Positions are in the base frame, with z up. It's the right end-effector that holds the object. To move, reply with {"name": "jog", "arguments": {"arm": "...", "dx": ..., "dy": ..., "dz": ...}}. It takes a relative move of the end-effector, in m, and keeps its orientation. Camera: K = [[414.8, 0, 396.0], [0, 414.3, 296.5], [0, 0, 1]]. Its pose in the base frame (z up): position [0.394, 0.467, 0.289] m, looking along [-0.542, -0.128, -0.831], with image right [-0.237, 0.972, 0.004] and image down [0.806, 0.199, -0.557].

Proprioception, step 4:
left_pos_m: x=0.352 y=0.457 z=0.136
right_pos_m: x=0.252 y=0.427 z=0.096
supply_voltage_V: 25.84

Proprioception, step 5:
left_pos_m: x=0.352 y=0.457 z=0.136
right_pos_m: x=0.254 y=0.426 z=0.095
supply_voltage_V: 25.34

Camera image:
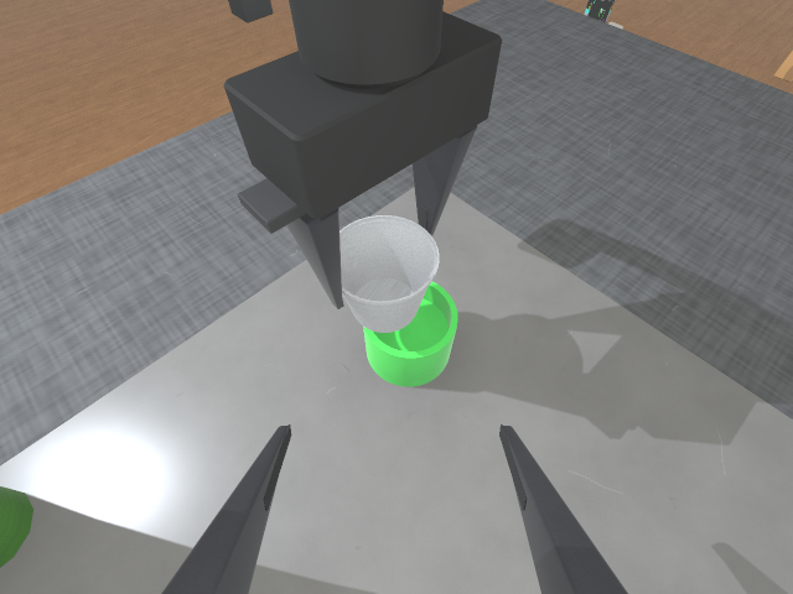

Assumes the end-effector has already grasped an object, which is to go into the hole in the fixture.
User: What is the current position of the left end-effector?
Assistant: x=0.352 y=0.457 z=0.136

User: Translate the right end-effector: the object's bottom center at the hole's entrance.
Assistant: {"name": "jog", "arguments": {"arm": "right", "dx": -0.005, "dy": 0.016, "dz": -0.014}}
